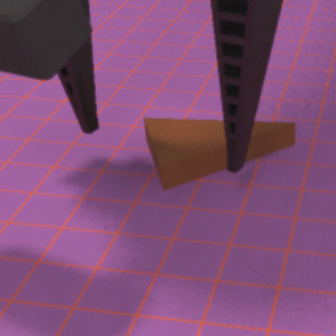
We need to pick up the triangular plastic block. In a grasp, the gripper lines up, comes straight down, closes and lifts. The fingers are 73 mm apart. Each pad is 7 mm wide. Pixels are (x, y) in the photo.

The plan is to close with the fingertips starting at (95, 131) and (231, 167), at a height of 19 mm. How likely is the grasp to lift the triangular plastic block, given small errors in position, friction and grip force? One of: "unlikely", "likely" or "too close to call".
unlikely
